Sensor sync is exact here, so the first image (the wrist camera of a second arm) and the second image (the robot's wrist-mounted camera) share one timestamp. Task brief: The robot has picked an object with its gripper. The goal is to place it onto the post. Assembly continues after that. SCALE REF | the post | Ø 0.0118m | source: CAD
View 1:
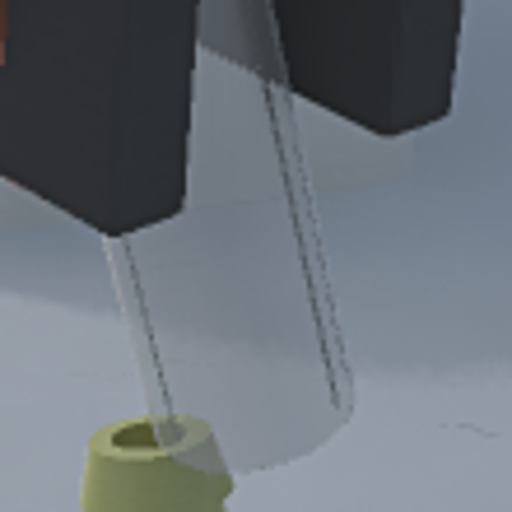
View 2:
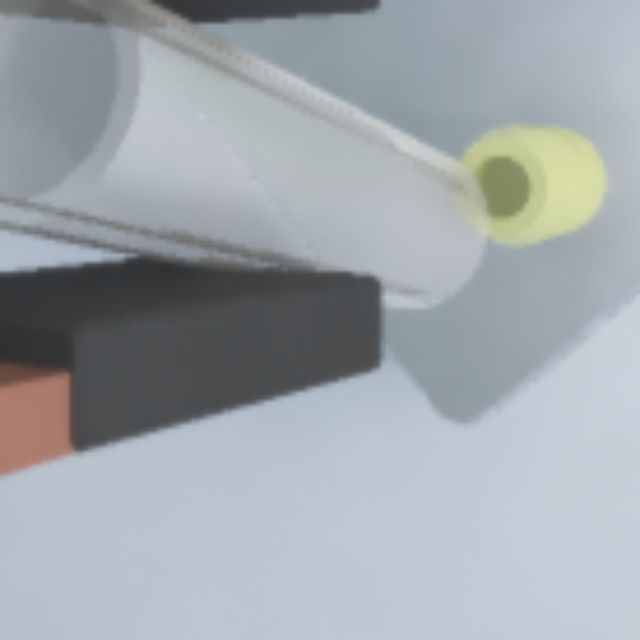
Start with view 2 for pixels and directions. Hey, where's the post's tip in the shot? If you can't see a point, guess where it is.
[499, 187]
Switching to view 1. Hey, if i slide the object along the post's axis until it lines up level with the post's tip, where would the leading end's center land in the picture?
[258, 439]
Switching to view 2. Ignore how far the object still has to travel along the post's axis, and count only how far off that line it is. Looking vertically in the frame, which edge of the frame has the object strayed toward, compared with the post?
The bottom edge
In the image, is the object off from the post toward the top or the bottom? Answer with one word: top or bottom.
bottom
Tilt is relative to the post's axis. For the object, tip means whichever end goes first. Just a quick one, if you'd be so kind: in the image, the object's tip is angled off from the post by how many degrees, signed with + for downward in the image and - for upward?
+13°
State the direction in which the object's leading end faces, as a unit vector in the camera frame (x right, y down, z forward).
[0.32, 0.22, 0.92]
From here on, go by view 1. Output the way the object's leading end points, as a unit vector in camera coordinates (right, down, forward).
[0.24, 0.81, 0.54]
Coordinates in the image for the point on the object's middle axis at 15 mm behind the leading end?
[213, 240]
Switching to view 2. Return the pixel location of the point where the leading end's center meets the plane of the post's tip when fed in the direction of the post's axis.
[422, 227]
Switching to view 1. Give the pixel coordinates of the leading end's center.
[255, 415]
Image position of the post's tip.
[149, 435]
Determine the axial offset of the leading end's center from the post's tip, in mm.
1.9
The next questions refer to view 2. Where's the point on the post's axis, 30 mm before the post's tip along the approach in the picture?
[369, 203]
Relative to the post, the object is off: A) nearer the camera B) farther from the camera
B
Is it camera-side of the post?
No.
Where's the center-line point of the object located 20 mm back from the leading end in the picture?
[302, 189]
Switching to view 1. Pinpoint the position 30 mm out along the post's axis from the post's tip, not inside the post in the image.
[103, 41]
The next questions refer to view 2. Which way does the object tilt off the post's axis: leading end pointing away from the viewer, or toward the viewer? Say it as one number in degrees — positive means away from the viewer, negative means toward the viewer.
-3
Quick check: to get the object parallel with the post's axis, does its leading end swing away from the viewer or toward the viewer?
away
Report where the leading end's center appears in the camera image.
[415, 229]
